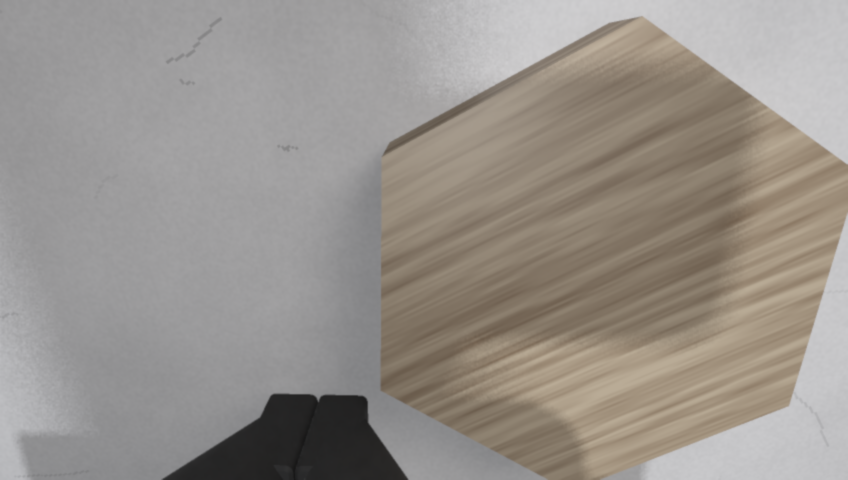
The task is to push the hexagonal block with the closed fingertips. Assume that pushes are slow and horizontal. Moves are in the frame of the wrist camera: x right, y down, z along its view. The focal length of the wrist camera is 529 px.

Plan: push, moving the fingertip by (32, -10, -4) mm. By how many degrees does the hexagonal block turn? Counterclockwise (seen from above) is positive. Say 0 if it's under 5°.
17
